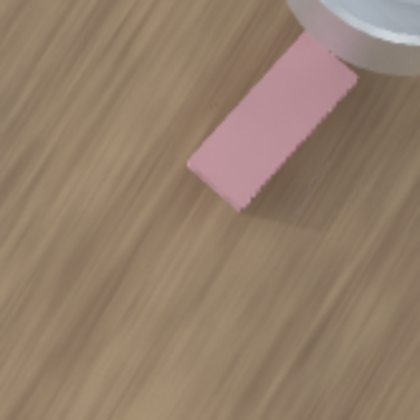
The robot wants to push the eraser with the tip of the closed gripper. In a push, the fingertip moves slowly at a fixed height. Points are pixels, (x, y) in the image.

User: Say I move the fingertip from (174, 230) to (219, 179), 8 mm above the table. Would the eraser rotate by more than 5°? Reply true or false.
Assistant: false
